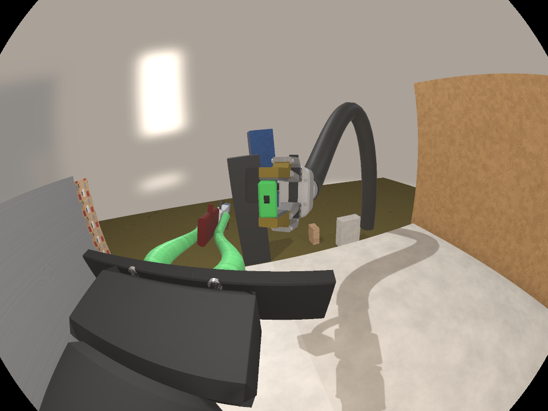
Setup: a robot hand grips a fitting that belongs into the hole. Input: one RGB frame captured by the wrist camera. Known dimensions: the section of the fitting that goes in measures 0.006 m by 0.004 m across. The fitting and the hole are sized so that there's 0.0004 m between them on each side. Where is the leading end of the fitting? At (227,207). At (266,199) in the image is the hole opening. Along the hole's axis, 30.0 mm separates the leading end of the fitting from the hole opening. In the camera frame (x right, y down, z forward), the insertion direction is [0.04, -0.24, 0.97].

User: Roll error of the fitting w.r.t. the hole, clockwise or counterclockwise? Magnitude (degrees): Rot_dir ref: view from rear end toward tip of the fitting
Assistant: Can't tell exactly from this view: probably between 21° clockwise and 13° counterclockwise. A closer look or another angle would help.
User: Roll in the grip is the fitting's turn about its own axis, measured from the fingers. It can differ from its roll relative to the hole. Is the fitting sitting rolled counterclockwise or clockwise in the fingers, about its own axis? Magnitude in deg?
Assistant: Unclear from this view: somewhere between 40° clockwise and 6° clockwise. A closer look or another angle would help.
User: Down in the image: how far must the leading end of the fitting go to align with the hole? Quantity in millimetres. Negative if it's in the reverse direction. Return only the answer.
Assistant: +0.7
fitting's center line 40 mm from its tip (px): (207,226)
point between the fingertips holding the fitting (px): (217,214)
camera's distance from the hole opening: 16.4 cm
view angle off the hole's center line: 13°
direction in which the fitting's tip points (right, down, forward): [0.03, -0.24, 0.97]
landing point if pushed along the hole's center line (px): (236,198)
